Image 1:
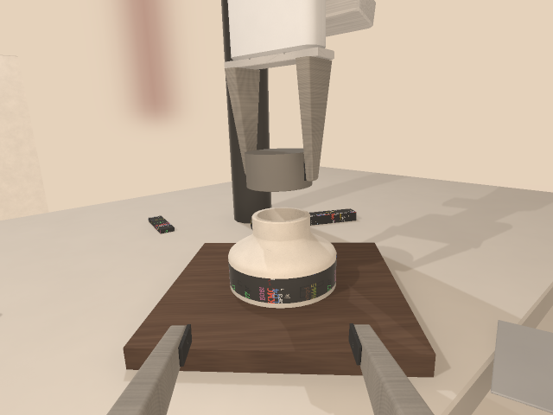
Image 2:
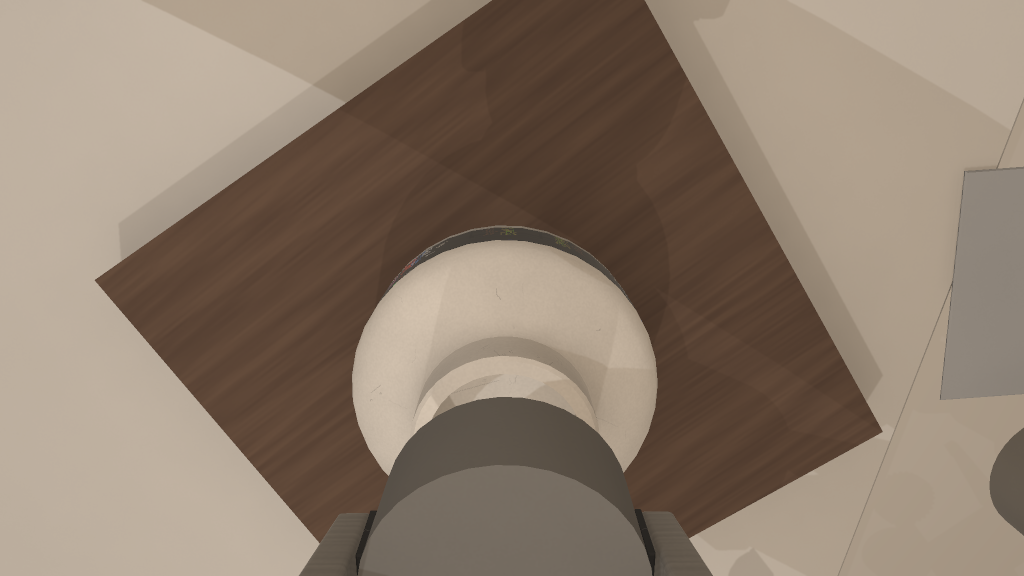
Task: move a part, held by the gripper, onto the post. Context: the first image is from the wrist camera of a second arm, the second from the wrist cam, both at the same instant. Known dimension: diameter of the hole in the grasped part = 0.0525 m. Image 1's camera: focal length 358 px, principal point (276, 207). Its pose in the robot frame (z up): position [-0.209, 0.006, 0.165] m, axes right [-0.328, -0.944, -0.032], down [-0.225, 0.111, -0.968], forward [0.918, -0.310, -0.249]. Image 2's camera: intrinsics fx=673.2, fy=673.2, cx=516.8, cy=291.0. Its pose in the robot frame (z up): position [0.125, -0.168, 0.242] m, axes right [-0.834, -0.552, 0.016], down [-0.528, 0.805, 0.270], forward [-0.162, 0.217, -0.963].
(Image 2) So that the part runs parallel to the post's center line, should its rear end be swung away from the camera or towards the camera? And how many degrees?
0°
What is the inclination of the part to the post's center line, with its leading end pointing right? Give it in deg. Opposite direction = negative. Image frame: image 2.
+1
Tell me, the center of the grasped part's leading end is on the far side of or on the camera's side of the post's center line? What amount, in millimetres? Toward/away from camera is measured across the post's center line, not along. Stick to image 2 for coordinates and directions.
far side, 1.4 mm
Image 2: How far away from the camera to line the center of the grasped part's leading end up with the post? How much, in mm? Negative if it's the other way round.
-1.4
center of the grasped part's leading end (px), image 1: (279, 185)
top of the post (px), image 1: (280, 214)
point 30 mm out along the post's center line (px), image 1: (279, 180)
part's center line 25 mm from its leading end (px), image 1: (278, 155)
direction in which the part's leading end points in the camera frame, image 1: [0.04, 0.97, 0.24]
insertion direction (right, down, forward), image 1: [0.03, 0.97, 0.25]
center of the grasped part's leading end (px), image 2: (506, 508)
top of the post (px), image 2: (505, 446)
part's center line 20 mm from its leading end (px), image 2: (505, 565)
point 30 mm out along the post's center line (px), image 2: (504, 512)
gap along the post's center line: 26.1 mm
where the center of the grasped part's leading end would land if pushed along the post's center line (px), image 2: (506, 451)
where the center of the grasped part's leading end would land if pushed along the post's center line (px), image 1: (280, 214)
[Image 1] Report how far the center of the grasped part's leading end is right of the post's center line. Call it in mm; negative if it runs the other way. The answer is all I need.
-0.5
